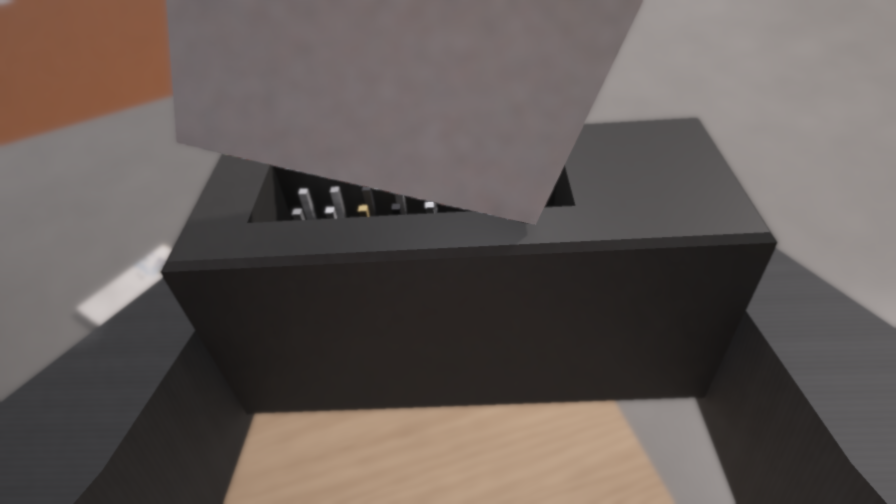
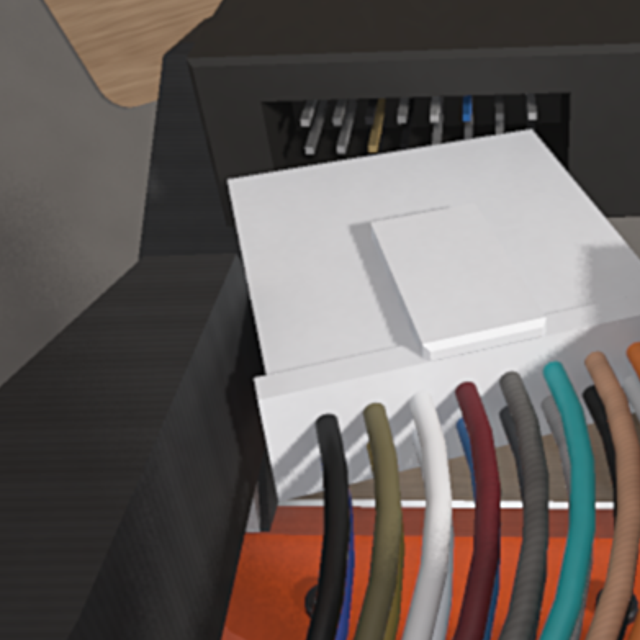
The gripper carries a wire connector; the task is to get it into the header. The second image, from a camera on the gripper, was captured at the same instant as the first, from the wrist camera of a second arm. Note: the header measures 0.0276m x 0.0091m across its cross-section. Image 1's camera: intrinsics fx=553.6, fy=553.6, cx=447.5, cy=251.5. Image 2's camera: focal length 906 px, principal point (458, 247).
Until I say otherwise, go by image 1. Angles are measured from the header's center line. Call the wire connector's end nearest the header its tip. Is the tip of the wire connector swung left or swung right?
It's swung left.
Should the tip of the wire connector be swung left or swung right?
It should be swung right.
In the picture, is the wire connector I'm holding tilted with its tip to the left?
Yes
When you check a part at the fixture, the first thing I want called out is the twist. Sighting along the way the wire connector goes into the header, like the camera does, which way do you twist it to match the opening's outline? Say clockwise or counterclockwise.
counterclockwise
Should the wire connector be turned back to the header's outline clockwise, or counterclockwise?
counterclockwise
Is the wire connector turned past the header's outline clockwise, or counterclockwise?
clockwise
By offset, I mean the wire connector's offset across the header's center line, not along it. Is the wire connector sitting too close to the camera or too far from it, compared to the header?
Too close
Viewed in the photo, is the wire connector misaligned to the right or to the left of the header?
Left
